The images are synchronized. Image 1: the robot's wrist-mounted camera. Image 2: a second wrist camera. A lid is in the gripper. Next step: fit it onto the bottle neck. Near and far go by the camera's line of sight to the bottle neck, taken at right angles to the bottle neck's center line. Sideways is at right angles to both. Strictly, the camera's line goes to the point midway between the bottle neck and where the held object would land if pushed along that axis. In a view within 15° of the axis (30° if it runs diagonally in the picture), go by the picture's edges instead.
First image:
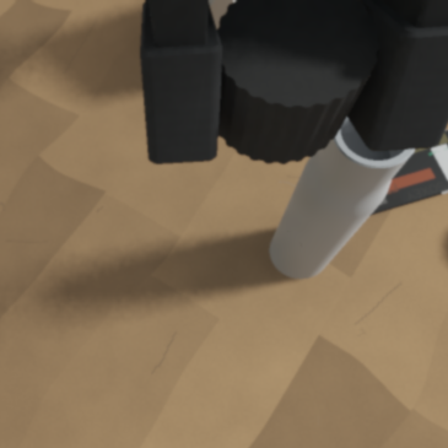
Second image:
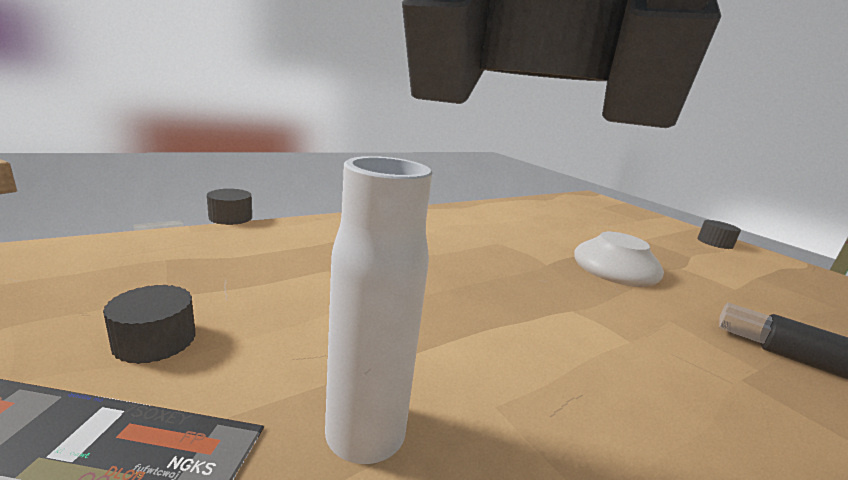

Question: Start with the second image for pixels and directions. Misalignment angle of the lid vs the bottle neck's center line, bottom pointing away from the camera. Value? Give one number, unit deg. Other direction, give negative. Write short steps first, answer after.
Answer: Bottom at [542, 75]
10 mm back along its center line: [554, 9]
If it were straight, that would be at [555, 9]
The difference has a component of 0.1 px away from the camera
At about 1.55 px/mm, that's 0.1 / 1.55 = 0.1 mm
Its tail end leans asin(0.1 / 10) = 1° that way, so its bottom points towards the camera
Answer: -1
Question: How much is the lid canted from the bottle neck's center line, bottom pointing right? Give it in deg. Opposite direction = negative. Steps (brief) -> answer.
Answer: Bottom at [542, 75]
10 mm back along its center line: [554, 9]
If it were straight, that would be at [555, 9]
The difference has a component of 1.5 px left
At about 6.21 px/mm, that's 1.5 / 6.21 = 0.2 mm
Its tail end leans asin(0.2 / 10) = 1° that way, so its bottom points right
Answer: 1
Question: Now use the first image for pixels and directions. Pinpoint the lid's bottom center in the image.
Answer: [275, 105]
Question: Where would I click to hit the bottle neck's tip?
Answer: [375, 130]
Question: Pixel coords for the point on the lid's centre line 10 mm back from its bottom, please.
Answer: [290, 57]
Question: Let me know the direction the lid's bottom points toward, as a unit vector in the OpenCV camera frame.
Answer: [0.07, 0.27, 0.96]
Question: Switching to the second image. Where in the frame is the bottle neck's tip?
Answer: [388, 165]
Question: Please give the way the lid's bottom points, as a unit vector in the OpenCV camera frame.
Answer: [-0.09, 0.93, 0.36]
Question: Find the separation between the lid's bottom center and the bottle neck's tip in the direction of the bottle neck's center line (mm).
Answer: 19.1 mm
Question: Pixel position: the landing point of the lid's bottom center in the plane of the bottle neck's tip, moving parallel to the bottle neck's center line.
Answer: [519, 183]
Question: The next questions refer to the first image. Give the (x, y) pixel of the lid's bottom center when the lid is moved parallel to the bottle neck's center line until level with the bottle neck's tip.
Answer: [258, 169]
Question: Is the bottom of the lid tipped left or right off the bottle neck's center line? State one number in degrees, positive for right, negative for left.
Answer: -1
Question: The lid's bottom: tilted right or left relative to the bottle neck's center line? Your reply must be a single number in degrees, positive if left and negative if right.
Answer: 1
